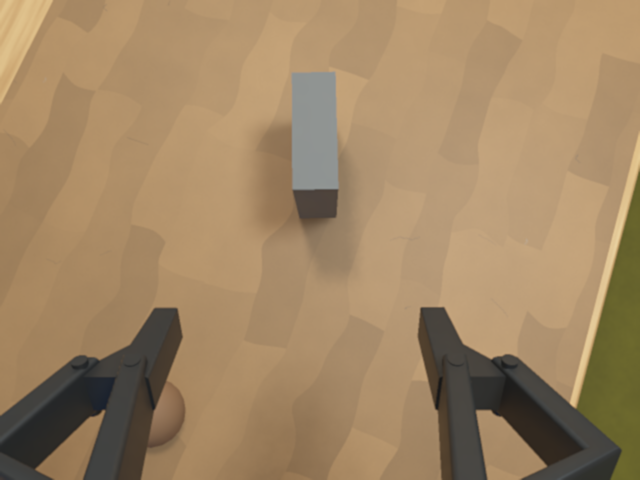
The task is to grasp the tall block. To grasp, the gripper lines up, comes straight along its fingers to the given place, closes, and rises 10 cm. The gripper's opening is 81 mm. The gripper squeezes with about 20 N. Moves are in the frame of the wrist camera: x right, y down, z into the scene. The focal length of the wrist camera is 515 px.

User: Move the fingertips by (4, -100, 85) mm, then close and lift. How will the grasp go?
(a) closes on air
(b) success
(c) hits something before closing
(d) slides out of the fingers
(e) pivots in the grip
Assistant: b

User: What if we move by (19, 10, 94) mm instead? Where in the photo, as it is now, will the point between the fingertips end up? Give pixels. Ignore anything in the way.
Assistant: (343, 313)

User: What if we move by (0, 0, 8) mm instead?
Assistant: (300, 319)

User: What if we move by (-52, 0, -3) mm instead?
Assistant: (143, 324)

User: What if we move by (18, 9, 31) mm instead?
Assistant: (346, 332)

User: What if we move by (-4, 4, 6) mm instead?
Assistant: (288, 332)

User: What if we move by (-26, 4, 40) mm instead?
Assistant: (240, 317)

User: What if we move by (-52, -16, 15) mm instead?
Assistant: (159, 273)

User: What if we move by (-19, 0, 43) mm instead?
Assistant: (258, 306)
